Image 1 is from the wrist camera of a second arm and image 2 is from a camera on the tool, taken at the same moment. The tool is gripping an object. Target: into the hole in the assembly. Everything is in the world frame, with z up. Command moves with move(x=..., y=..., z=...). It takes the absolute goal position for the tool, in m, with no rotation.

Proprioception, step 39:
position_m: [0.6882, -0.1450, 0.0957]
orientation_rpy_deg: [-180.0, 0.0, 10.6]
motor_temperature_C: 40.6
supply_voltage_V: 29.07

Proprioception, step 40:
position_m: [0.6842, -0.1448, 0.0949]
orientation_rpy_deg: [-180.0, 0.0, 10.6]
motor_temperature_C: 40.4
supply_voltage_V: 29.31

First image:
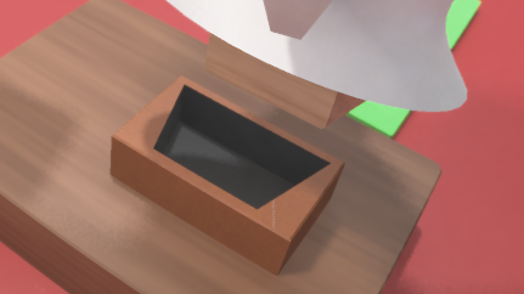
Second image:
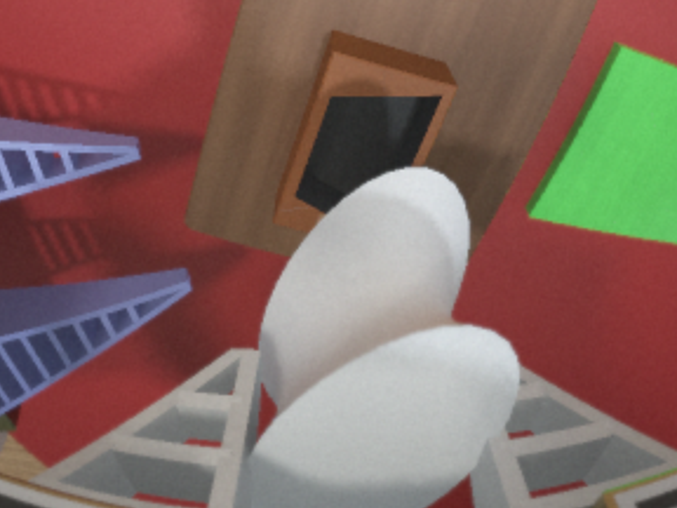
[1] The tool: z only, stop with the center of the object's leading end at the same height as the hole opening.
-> move(x=0.6842, y=-0.1448, z=0.0716)
